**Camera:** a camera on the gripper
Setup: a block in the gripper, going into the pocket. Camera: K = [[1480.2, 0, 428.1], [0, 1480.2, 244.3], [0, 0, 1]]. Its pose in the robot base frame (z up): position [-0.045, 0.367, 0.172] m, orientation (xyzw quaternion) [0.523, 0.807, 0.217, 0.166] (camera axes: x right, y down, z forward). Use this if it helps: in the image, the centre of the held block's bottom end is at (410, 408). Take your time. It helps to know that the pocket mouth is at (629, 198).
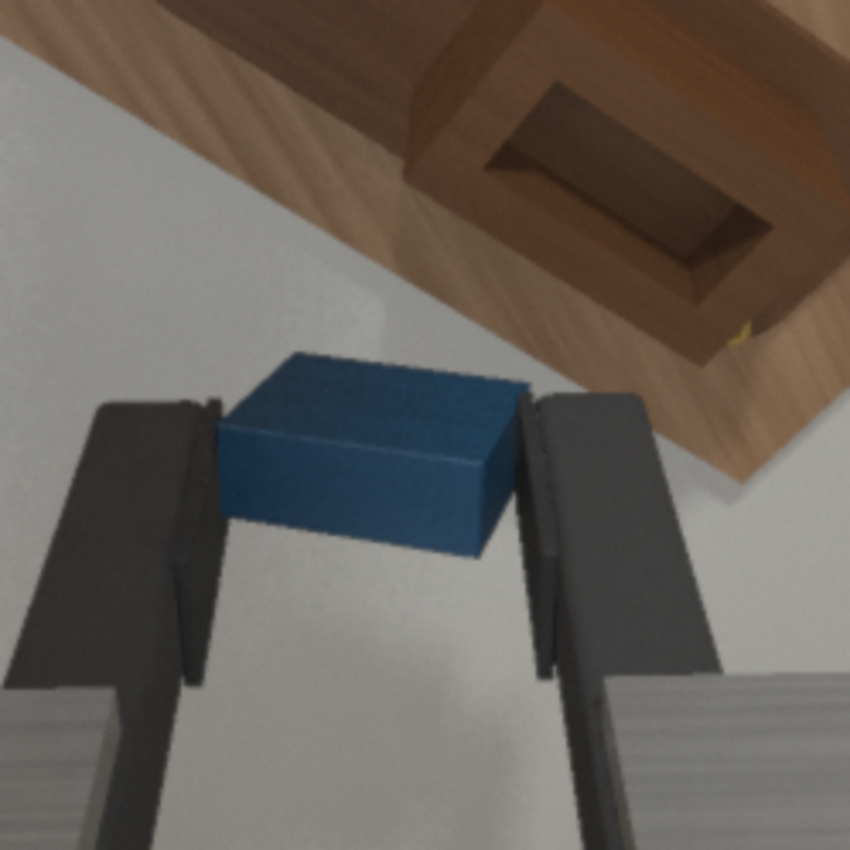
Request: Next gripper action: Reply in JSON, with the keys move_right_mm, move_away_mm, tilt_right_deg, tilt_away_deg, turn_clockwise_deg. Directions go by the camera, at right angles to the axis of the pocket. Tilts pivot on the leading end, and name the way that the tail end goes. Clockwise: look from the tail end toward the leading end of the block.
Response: {"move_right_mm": 24.7, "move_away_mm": -20.0, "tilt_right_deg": 13, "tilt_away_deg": 17, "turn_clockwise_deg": 35}
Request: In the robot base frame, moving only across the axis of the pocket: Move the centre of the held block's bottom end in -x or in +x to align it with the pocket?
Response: -x
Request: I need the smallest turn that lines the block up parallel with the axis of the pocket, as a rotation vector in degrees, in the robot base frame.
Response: [-19, 9, 0]
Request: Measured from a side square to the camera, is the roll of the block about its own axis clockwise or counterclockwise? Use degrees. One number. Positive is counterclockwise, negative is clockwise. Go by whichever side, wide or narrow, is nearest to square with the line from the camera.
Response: 33
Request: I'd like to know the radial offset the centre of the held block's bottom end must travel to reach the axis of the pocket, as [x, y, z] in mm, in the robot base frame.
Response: [-28.8, 13.3, 0.0]
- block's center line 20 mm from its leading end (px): (353, 481)
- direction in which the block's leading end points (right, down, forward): [0.27, -0.26, 0.93]
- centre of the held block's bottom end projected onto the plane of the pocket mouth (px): (415, 350)
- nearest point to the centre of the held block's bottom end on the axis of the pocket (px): (637, 252)
